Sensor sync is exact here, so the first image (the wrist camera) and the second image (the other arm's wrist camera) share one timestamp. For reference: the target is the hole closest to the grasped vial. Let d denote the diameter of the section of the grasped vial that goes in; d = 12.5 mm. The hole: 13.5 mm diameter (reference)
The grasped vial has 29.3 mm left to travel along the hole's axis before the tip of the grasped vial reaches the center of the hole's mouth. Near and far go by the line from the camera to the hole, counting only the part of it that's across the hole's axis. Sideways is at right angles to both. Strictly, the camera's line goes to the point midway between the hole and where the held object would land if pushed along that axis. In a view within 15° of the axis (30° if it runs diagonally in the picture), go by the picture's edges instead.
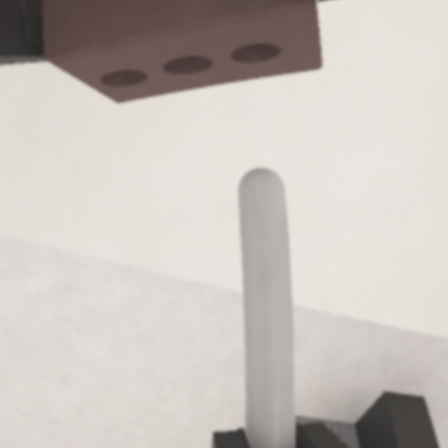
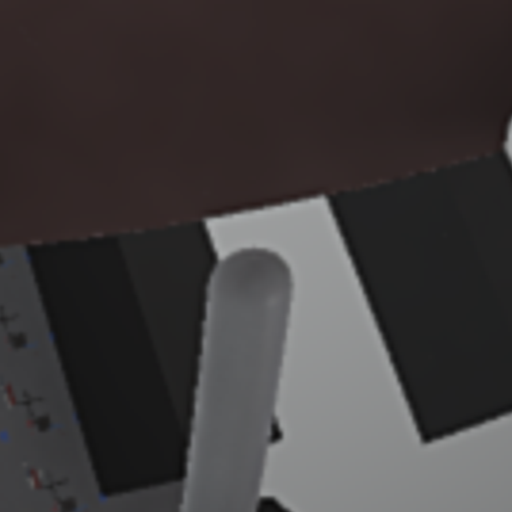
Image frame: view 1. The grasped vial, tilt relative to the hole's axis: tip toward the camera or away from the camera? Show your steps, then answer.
If it were straight, the grasped vial would be seen about 81° from end-on
It's seen about 76° from end-on
Its rear end leans 81 - 76 = 5° toward the camera, so its tip points away from the camera
Answer: away

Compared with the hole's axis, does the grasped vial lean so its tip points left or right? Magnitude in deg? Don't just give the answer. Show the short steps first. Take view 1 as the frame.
Tip at [259, 168]
50 mm back along its center line: [269, 368]
If it were straight, that would be at [274, 364]
The difference has a component of 4.9 px left
At about 3.96 px/mm, that's 4.9 / 3.96 = 1.2 mm
Its rear end leans asin(1.2 / 50) = 1° that way, so its tip points right
Answer: right, 1 degree

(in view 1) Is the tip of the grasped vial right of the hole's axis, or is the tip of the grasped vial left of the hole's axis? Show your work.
Tip at [259, 168], hole at [255, 53]
Gap along the axis ≈ 29.3 mm
Pushed straight in, it lands at [245, 59]
Its miss has a component of 11.3 px left
Scale that way ≈ 3.78 px/mm
Offset = 11.3 / 3.78 = 3.0 mm
Answer: left

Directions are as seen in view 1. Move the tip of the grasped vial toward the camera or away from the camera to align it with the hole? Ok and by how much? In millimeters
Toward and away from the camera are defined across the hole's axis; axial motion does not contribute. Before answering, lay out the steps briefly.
View 1: tip at [259, 168], hole at [255, 53]
View 2: tip at [254, 254], hole at [307, 99]
Let g be the gap along the axis, d the offset away from view 1's camera, and s the offset to the right in view 1
s ≈ -3.0 mm
In view 1 it looks 28.7 mm out along the axis: 0.93 g + 0.36 d = 28.7
In view 2 it looks 24.0 mm out along the axis: 0.84 g - 0.45 d - 0.29 s = 24.0
Solving: g = 29.5 mm, d = 3.6 mm
Answer: toward, 3.6 mm
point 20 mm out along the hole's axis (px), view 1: [266, 128]
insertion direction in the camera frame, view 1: [-0.08, -1.00, 0.06]
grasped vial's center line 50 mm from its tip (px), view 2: [223, 481]
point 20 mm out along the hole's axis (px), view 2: [291, 215]
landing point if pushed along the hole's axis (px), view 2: [275, 92]

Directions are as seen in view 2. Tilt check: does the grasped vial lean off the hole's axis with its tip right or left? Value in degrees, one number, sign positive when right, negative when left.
-2
